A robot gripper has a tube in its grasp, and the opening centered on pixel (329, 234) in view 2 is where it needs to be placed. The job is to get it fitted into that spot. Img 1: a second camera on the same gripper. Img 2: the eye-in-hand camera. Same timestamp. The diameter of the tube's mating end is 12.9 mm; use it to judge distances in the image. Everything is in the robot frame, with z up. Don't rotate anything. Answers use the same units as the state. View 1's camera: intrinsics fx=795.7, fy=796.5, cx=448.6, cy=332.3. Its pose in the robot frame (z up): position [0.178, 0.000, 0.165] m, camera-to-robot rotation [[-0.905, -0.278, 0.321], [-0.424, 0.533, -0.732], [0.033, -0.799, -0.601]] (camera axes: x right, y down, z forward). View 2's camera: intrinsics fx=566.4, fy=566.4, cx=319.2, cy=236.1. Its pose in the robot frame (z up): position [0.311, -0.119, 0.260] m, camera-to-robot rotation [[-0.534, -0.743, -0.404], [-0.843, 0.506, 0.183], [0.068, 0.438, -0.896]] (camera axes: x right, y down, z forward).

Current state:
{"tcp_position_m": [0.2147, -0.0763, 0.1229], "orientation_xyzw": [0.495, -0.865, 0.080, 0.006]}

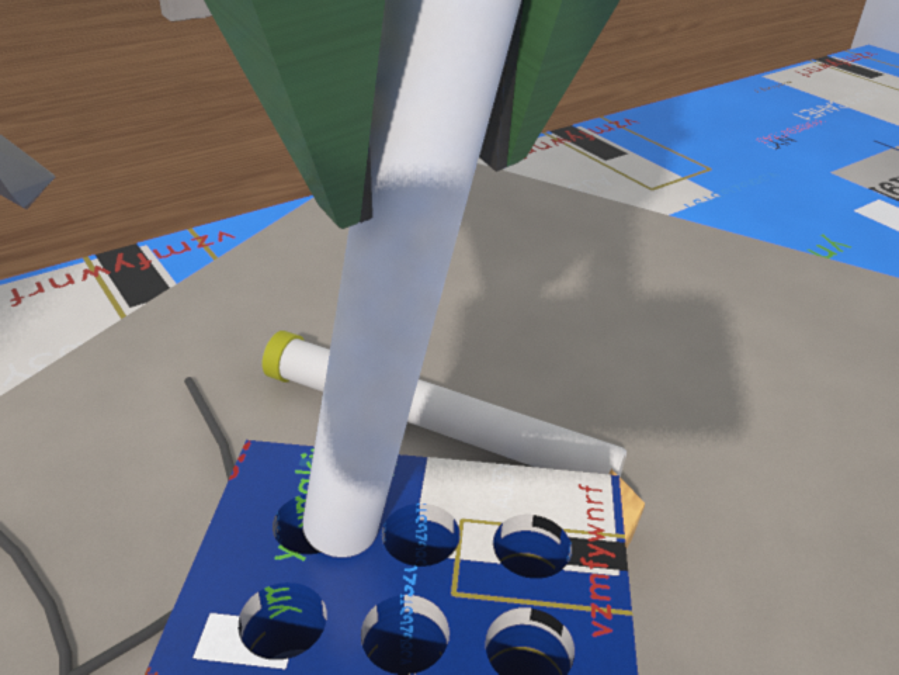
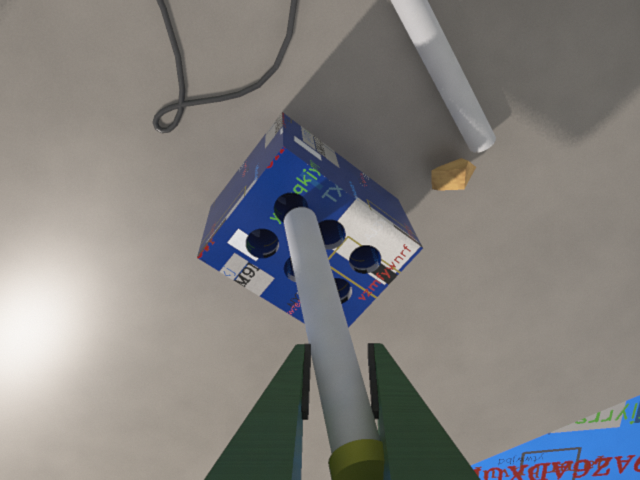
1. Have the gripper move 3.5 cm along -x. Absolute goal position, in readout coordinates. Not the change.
[0.1797, -0.0763, 0.1229]
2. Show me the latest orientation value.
[0.495, -0.865, 0.080, 0.006]
